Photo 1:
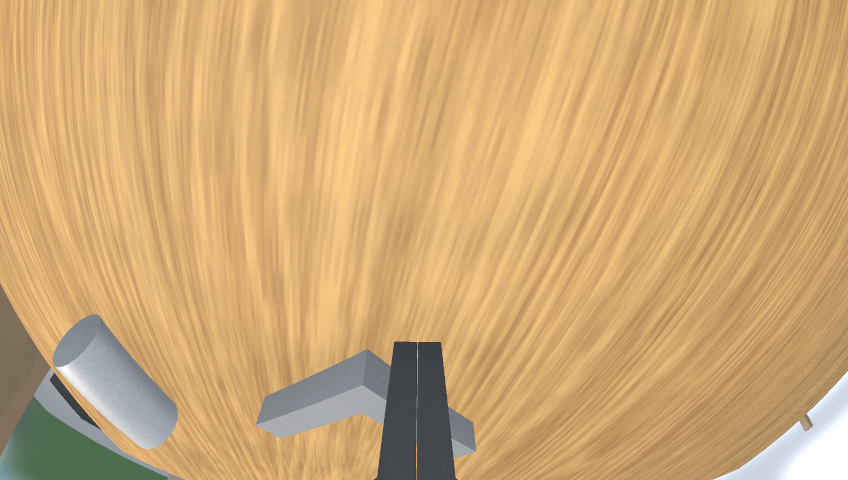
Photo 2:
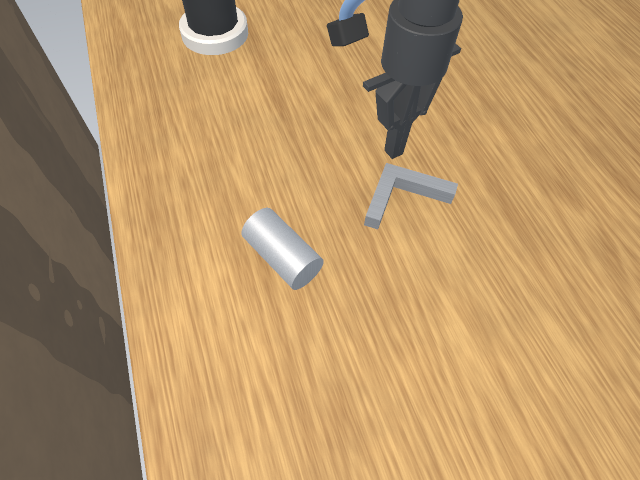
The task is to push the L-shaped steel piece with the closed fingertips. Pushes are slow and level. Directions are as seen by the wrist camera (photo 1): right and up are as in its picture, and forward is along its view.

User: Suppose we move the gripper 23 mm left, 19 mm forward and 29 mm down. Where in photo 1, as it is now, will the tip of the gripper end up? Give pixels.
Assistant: (362, 405)

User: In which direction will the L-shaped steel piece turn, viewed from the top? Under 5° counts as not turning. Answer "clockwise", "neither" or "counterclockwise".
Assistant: counterclockwise
